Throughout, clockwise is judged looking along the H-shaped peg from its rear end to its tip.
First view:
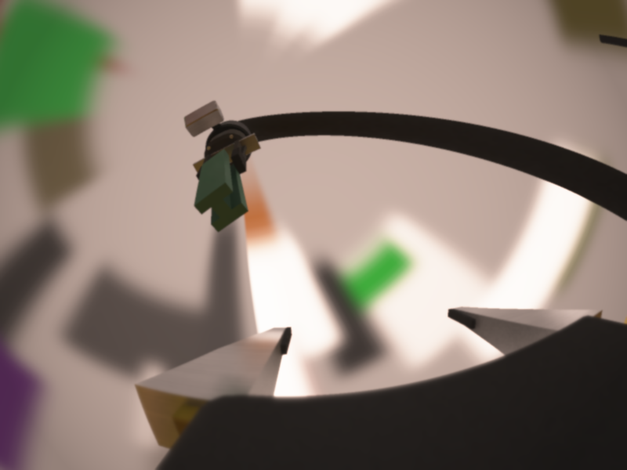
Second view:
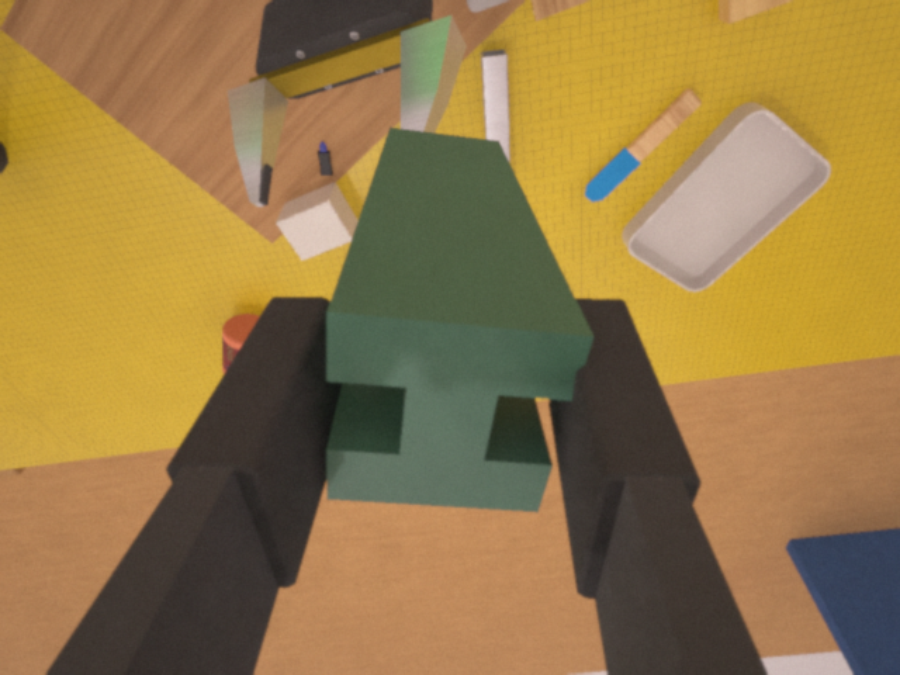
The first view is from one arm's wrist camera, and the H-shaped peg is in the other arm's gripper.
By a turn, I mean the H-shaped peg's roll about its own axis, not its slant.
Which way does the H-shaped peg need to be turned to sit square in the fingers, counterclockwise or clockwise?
counterclockwise
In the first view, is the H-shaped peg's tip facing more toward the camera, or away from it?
toward
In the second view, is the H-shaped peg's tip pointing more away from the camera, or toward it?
away
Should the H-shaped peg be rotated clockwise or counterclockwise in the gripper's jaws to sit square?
counterclockwise
